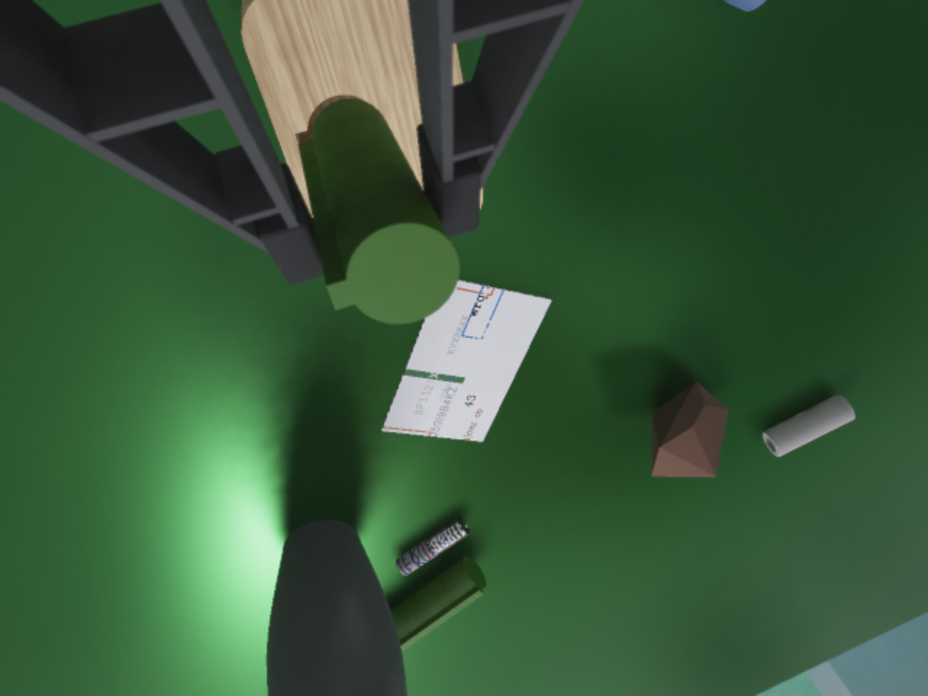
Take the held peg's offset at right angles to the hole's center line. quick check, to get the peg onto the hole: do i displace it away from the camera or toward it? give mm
away from the camera, 10 mm
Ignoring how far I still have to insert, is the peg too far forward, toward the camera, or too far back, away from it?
It's too far forward.
